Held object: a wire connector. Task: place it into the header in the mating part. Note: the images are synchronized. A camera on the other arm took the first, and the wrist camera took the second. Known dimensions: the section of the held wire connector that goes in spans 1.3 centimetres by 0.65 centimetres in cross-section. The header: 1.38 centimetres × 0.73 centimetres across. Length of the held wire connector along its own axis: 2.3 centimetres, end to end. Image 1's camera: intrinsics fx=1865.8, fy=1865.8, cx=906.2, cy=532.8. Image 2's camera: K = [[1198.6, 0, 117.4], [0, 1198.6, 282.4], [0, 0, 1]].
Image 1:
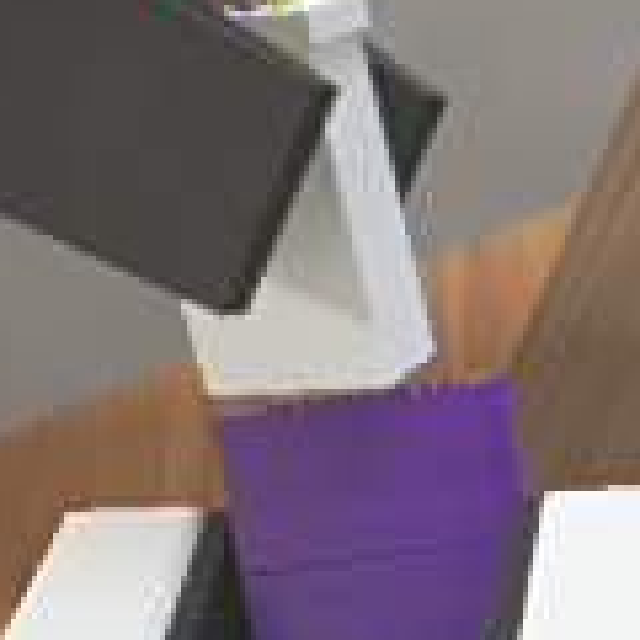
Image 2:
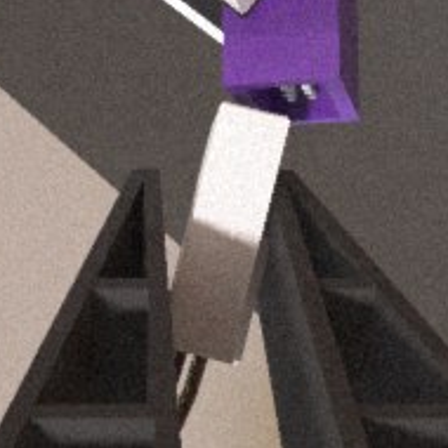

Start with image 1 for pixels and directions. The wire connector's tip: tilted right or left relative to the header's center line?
Right
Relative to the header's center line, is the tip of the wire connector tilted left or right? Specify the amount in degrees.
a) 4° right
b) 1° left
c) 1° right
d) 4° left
a
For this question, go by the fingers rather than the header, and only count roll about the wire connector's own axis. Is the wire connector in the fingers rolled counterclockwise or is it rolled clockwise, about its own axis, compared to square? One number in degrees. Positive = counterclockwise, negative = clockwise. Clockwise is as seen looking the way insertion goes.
0
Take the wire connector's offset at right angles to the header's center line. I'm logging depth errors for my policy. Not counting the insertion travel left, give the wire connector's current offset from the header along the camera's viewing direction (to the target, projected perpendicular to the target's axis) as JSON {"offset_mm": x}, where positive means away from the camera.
{"offset_mm": -3.9}
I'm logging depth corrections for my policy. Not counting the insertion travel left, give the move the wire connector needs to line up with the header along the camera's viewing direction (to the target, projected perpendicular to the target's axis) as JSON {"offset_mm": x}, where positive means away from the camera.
{"offset_mm": 3.9}
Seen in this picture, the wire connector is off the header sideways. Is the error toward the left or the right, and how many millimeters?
Toward the left, 2.3 mm
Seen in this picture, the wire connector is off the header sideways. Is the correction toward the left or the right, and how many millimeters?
Toward the right, 2.3 mm
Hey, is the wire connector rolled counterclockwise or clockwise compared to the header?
Clockwise
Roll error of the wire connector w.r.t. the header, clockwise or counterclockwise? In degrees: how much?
Clockwise, 17°
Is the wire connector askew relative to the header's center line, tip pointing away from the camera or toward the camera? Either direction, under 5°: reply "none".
Away
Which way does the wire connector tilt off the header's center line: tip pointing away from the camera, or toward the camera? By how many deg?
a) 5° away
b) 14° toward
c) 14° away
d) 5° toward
c
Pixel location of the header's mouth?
(362,395)
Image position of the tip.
(323,377)
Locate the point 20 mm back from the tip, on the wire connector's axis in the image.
(242,68)
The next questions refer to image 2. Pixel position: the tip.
(249,120)
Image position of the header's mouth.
(295,104)
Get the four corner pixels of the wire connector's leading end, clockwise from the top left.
(222,100), (290,117), (273,139), (212,124)
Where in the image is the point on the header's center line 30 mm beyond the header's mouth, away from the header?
(300,413)
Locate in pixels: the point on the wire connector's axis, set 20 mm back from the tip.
(199,319)
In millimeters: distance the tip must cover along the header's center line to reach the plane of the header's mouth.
1.6 mm
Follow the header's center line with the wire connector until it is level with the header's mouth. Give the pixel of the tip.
(249,104)
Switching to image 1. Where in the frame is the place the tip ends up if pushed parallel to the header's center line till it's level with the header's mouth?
(328,402)
